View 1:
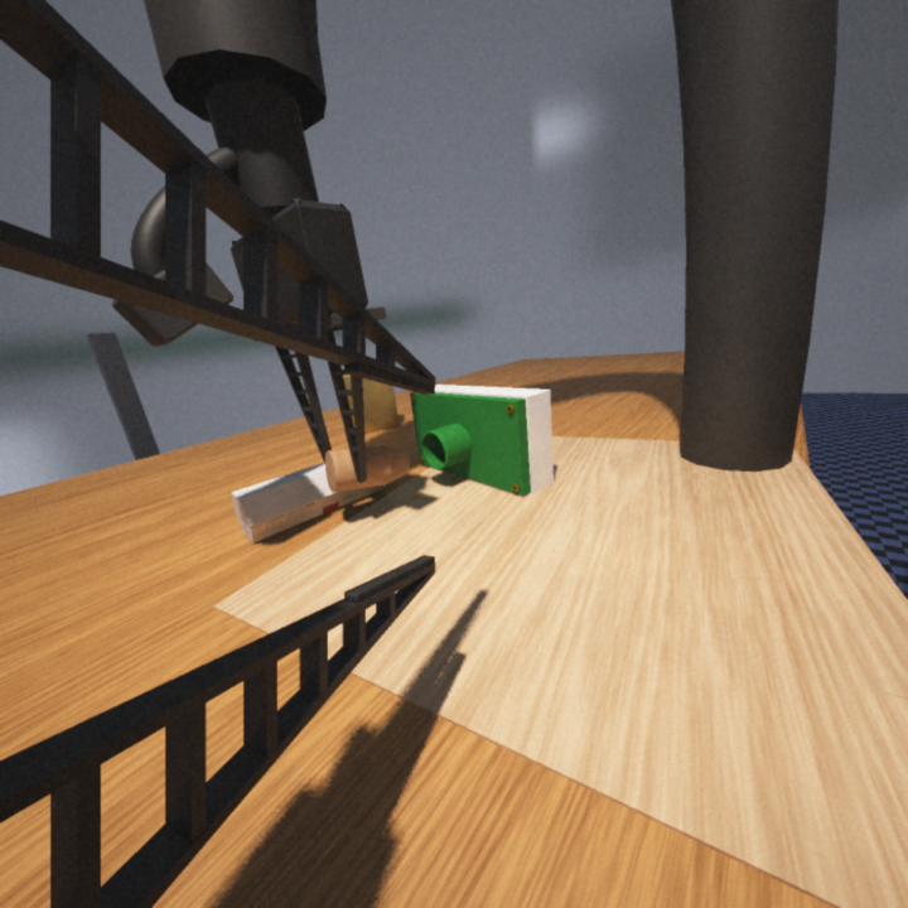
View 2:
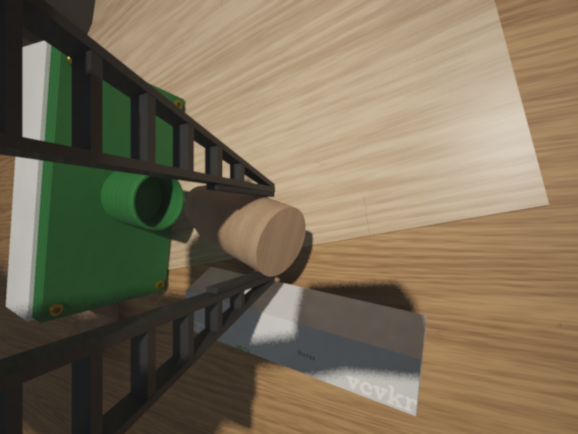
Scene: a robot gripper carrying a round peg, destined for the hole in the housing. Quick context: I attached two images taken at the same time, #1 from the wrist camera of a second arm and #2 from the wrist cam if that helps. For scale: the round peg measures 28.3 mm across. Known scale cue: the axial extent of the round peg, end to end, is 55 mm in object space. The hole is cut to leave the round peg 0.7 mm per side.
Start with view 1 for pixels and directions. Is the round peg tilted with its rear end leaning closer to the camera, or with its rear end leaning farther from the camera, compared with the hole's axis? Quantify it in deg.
6° farther

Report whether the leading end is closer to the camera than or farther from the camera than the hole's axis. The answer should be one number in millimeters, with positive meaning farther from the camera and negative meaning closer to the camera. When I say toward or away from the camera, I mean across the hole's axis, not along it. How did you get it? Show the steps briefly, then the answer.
View 1: leading end at [405, 462], hole at [433, 451]
View 2: leading end at [200, 203], hole at [160, 201]
Let g be the gap along the axis, d the offset away from view 1's camera, and s the offset downward in view 1
s ≈ 0.9 mm
In view 1 it looks 23.0 mm out along the axis: 0.83 g + 0.55 d = 23.0
In view 2 it looks -2.3 mm across the axis (down is positive): 0.9 d - 0.44 s = -2.3
Solving: g = 29.1 mm, d = -2.1 mm
=> -2.1

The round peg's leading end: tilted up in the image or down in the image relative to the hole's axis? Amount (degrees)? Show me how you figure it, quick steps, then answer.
Leading end at [405, 462]
50 mm back along its center line: [337, 470]
If it were straight, that would be at [343, 484]
The difference has a component of 14.6 px up in the image
At about 1.47 px/mm, that's 14.6 / 1.47 = 9.9 mm
Its rear end leans asin(9.9 / 50) = 11° that way, so its leading end points down in the image
=> 11° down

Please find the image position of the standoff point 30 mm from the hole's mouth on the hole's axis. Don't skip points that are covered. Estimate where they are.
[402, 462]

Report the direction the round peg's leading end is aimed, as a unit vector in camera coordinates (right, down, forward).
[0.86, -0.11, 0.50]

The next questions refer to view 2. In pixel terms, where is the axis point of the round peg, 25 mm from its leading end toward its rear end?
[232, 218]

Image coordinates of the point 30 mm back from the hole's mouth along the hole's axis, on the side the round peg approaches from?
[200, 208]

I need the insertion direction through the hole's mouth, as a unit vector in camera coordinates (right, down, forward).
[-0.87, -0.14, 0.47]

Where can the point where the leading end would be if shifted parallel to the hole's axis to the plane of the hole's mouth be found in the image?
[161, 196]

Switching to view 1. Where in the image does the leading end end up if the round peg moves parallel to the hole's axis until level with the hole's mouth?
[435, 451]

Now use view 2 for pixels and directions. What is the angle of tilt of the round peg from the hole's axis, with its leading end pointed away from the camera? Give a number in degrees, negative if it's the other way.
8

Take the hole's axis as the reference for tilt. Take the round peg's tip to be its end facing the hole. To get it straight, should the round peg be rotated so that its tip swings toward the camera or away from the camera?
Toward the camera
